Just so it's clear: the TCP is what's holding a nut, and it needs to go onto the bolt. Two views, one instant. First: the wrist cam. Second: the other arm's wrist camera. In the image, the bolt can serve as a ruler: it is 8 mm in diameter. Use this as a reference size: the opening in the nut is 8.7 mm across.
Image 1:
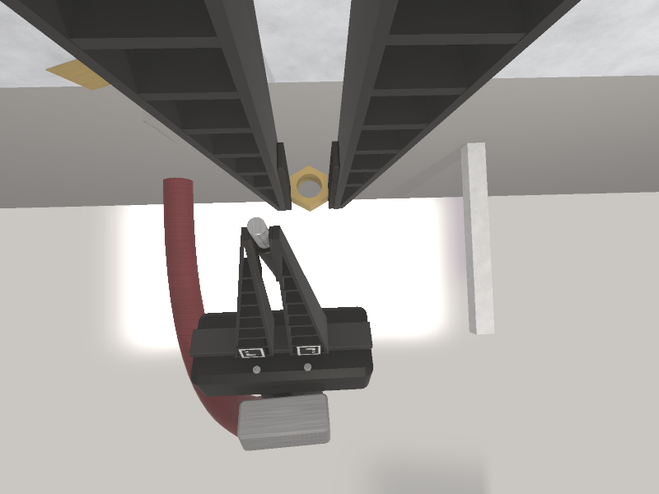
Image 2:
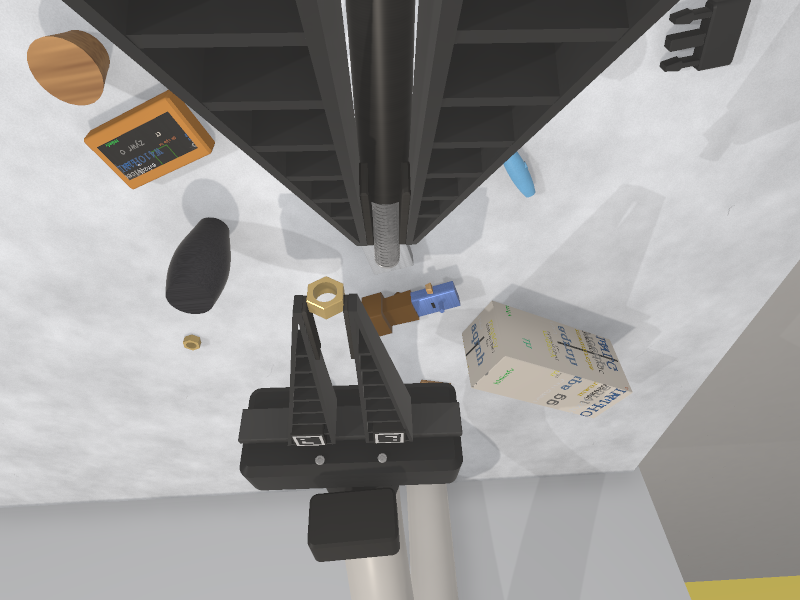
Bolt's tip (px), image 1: (256, 225)
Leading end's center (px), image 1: (309, 192)
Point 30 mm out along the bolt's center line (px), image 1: (243, 203)
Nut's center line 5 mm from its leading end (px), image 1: (309, 187)
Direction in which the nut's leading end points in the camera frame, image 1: [-0.04, 0.19, 0.98]
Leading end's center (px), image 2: (325, 291)
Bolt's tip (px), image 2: (387, 259)
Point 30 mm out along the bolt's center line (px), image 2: (388, 311)
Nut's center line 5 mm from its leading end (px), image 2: (326, 299)
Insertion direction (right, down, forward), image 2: [0.00, -0.57, -0.82]
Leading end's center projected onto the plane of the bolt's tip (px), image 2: (315, 247)
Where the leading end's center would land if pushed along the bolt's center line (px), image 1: (310, 211)
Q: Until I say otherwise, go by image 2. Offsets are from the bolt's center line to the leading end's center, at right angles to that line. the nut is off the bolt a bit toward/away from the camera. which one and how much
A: away, 8 mm
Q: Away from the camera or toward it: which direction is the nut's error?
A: Away from the camera.
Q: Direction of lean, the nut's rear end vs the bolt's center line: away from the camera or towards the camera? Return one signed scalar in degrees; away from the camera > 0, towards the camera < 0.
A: 0
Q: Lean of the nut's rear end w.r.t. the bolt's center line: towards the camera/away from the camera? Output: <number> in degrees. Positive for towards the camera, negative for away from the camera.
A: 0
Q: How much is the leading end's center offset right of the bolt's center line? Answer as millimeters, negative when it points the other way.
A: -22
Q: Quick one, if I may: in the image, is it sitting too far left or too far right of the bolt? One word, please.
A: left
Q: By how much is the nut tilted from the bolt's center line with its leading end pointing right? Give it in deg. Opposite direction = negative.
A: 0
